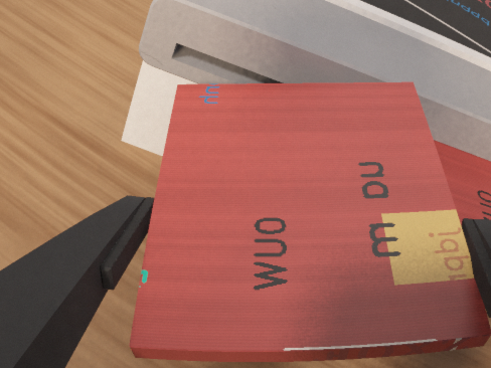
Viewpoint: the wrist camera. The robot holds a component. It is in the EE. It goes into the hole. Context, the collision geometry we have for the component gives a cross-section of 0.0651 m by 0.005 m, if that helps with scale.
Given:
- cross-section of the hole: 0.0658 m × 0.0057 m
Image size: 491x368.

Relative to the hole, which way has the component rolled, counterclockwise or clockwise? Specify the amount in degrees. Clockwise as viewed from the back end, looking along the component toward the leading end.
Counterclockwise, 21 deg
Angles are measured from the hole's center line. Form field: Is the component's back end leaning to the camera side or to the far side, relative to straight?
The back end leans 2° to the far side.
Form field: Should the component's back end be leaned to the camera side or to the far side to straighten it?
The back end should be leaned 2° to the camera side.
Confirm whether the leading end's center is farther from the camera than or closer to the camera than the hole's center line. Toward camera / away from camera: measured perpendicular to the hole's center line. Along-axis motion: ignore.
Closer
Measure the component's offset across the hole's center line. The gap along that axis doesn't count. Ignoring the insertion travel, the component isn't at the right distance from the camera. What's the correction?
Move it farther from the camera.
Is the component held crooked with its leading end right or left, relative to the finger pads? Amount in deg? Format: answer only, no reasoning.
Left, 7 deg
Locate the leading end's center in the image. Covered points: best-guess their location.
[296, 90]
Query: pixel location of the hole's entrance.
[281, 91]
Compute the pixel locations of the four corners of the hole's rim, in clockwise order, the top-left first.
[176, 42], [388, 122], [379, 135], [171, 58]
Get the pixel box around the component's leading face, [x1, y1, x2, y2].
[177, 81, 413, 98]
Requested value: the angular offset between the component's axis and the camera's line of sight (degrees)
38 deg
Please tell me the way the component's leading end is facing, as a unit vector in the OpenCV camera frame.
[-0.01, -0.59, 0.81]
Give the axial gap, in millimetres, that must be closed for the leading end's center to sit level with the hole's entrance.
4.8 mm
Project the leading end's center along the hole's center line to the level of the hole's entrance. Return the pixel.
[297, 80]
